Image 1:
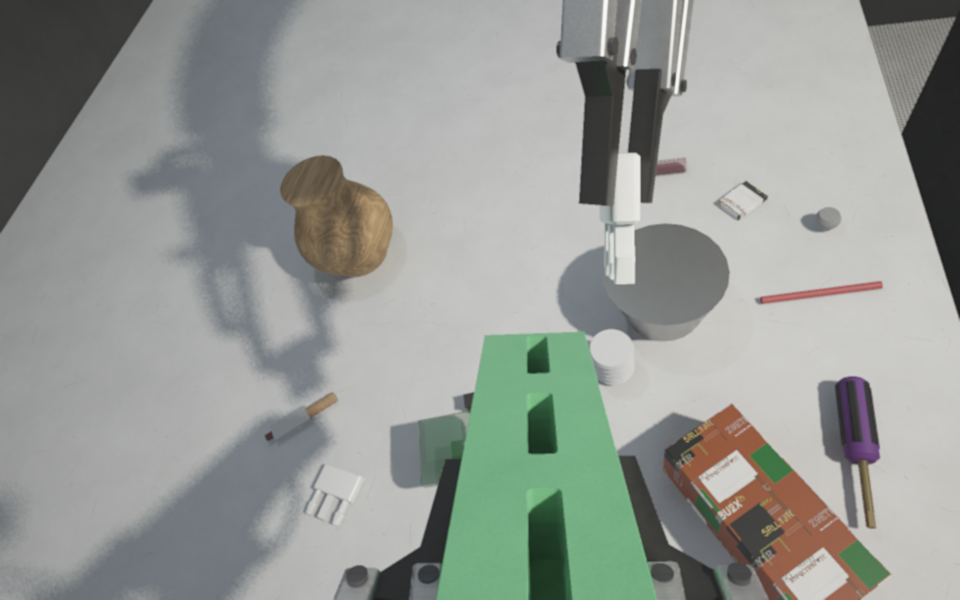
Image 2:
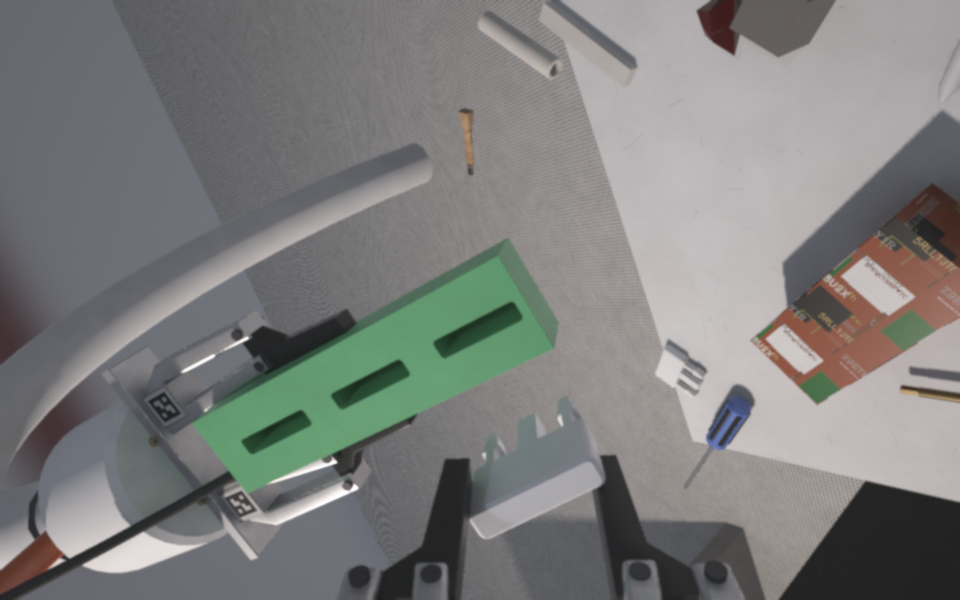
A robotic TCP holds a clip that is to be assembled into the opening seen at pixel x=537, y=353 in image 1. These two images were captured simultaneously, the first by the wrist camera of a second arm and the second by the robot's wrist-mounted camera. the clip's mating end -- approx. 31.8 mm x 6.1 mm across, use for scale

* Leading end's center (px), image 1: (618, 278)
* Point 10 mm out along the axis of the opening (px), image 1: (536, 325)
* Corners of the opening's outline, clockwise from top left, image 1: (526, 336), (547, 336), (550, 373), (526, 374)
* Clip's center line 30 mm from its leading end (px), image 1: (617, 188)
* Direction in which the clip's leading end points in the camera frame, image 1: [0.04, 0.99, 0.14]
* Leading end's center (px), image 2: (530, 424)
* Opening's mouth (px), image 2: (477, 330)
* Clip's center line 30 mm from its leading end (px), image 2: (534, 478)
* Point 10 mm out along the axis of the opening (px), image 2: (471, 342)
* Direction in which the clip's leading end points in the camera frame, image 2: [0.03, -0.28, 0.96]
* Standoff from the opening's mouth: 23 mm
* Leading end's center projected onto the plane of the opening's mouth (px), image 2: (537, 388)
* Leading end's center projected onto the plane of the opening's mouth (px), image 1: (618, 342)
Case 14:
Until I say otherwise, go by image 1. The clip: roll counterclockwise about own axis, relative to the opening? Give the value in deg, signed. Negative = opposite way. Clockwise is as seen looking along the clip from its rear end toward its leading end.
-1
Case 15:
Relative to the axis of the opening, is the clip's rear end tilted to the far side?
Yes
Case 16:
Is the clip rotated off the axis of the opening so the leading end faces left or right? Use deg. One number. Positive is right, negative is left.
0
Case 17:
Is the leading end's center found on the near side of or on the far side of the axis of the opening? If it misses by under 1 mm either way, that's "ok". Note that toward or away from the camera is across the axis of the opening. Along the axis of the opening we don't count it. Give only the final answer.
Far side
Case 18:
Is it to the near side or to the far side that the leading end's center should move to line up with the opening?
Near side
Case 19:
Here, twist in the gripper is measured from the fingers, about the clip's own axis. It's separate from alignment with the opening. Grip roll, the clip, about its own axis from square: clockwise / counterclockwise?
Counterclockwise
